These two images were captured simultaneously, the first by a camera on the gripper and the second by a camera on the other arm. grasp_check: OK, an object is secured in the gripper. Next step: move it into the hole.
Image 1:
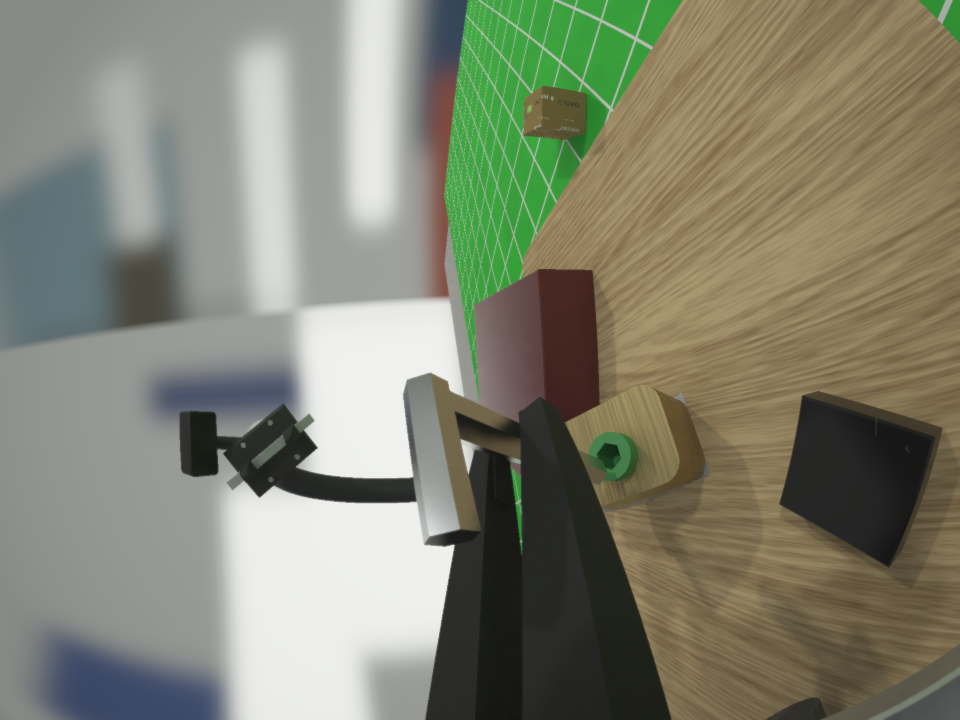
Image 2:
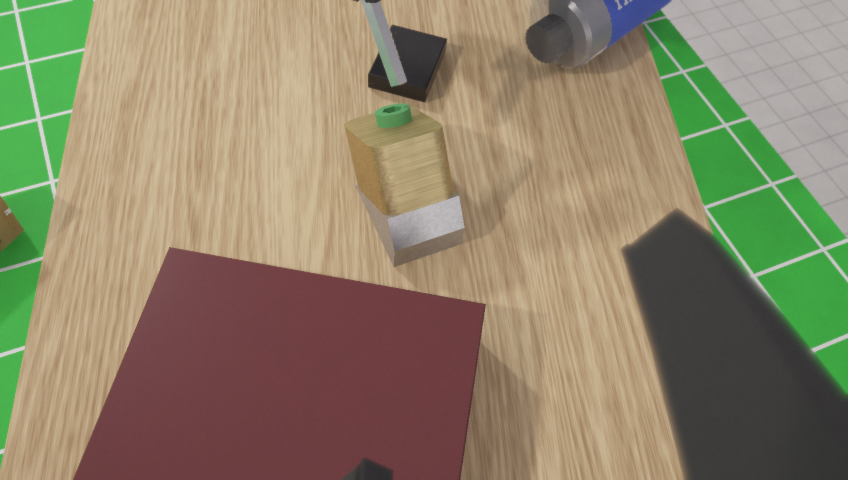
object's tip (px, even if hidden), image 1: (595, 472)
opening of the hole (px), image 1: (608, 456)
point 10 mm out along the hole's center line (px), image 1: (591, 455)
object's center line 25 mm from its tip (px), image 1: (548, 455)
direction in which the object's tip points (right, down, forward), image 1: [0.65, 0.39, 0.65]
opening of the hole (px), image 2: (392, 109)
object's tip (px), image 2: (399, 84)
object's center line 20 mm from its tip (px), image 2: (382, 36)
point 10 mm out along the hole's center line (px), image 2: (387, 85)
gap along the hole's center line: 9.4 mm
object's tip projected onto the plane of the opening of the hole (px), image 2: (403, 106)
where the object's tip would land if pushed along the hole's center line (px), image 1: (611, 472)
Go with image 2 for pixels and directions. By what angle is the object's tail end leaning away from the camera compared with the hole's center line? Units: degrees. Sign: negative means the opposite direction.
6
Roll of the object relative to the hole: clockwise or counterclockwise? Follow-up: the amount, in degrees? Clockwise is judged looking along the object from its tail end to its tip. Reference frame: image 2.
10 deg counterclockwise
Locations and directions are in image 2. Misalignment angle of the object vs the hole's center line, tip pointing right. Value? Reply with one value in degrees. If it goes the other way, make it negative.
8
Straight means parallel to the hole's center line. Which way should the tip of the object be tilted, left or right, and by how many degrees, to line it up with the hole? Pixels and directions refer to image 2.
Left, 8 degrees
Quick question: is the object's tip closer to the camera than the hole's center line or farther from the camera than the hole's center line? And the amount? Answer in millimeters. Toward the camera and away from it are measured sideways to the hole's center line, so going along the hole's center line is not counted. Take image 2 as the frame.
1.0 mm farther
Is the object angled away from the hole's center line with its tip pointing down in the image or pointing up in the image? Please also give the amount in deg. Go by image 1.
9 deg down
